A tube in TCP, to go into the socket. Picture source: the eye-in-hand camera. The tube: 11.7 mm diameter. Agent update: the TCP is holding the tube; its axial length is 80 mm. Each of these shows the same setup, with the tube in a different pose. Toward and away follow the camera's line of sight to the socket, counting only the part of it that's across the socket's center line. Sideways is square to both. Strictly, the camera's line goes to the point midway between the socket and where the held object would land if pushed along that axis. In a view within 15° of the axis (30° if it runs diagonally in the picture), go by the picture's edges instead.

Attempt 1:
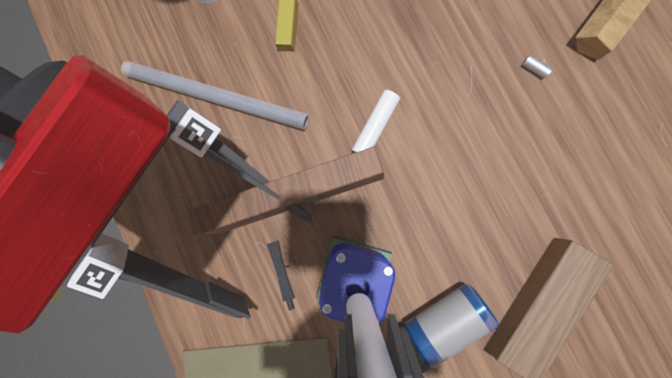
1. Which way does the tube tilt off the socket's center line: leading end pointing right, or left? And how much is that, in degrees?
0°
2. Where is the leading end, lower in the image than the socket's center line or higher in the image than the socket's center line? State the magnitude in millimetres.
1.4 mm lower
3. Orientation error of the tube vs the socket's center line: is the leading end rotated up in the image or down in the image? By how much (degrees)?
0°
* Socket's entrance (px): (357, 288)
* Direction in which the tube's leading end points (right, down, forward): [0.00, 0.02, 1.00]
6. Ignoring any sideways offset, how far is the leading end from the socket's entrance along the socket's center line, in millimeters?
Can't tell exactly from nearly end-on: probably 15 to 36 mm. A side view would help.

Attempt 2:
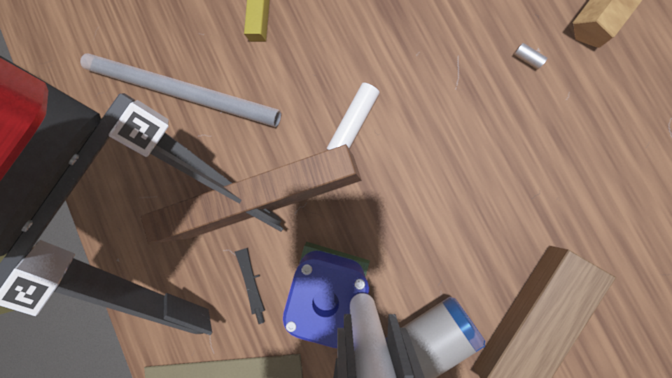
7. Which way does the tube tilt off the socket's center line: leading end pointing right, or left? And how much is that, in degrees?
1° right
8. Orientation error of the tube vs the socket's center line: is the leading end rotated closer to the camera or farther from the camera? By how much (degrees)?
0°
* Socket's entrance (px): (325, 303)
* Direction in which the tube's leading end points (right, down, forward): [0.02, 0.02, 1.00]
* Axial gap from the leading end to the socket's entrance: 5.4 mm

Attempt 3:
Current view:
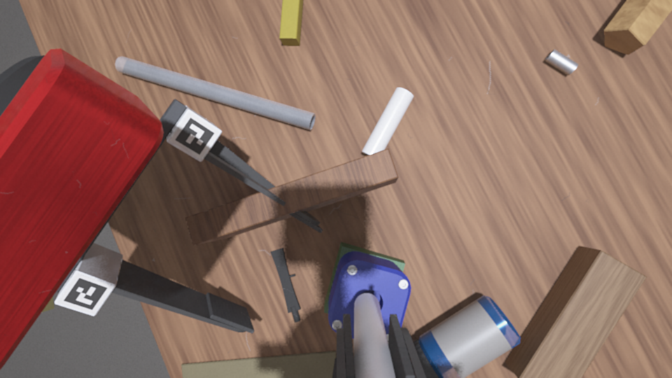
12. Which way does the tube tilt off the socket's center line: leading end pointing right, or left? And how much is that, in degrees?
3° right
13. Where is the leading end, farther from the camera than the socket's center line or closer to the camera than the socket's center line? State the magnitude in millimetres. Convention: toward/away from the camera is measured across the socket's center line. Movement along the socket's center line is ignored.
3.1 mm closer
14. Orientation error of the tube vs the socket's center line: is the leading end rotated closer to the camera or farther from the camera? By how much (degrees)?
2° farther
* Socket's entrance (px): (370, 303)
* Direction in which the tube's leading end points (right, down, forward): [0.05, 0.02, 1.00]
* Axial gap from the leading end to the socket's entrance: 11.9 mm

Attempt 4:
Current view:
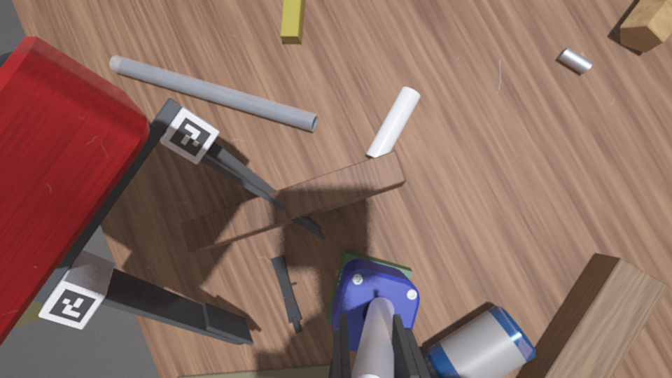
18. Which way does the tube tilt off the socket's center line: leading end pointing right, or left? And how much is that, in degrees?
8° right
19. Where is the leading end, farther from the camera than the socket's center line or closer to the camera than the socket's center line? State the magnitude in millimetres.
1.8 mm closer
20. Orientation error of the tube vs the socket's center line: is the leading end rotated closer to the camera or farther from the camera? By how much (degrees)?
5° farther
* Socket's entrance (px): (376, 314)
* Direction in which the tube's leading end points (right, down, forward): [0.16, 0.05, 0.99]
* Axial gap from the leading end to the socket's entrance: 1.9 mm

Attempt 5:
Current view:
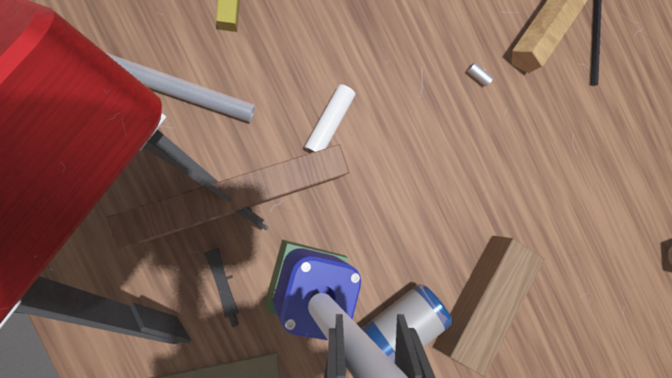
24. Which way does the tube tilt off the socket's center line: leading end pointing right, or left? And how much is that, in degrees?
0°
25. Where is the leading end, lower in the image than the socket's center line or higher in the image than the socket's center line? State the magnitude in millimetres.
0.6 mm higher
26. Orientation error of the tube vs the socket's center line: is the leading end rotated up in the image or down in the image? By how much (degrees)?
0°
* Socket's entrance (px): (323, 299)
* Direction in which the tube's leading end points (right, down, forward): [-0.28, 0.01, 0.96]
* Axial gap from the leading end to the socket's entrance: 11.8 mm

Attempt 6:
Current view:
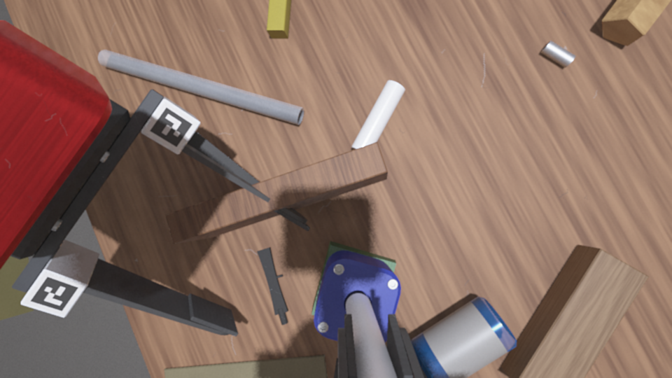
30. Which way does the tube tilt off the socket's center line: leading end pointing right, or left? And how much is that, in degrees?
0°
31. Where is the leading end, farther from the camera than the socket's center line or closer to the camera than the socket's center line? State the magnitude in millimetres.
0.0 mm
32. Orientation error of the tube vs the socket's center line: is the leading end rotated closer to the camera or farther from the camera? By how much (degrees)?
0°
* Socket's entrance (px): (357, 304)
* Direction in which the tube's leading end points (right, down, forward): [-0.01, 0.02, 1.00]
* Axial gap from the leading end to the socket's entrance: 2.8 mm

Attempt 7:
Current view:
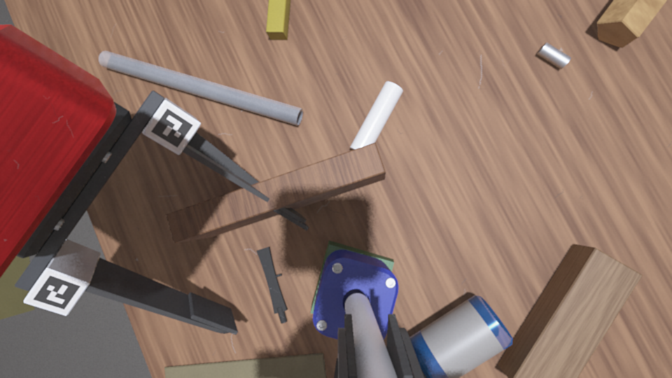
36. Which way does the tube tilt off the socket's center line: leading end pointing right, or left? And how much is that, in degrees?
0°
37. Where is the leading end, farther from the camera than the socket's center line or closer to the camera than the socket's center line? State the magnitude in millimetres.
0.1 mm farther
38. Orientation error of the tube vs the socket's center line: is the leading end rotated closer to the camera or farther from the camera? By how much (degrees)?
0°
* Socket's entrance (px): (356, 302)
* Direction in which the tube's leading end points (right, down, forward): [-0.02, 0.02, 1.00]
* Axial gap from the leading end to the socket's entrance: 5.2 mm

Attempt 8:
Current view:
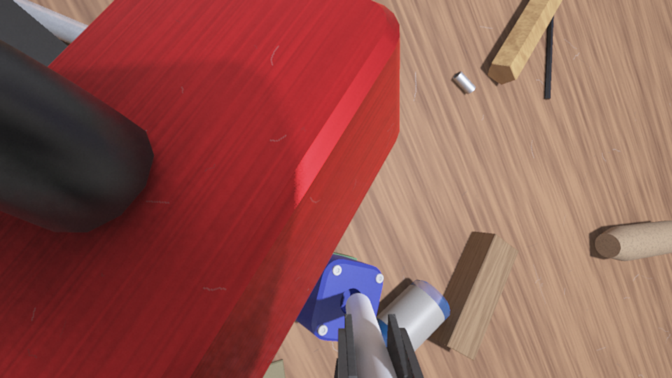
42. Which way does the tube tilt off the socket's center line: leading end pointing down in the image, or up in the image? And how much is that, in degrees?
13° up
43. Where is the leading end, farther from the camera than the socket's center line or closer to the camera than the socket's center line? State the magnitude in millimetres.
2.2 mm closer
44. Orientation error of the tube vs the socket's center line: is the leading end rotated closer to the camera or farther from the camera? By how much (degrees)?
27° farther
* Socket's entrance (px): (351, 301)
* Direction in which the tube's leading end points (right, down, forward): [-0.01, 0.02, 1.00]
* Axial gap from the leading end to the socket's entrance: 9.0 mm
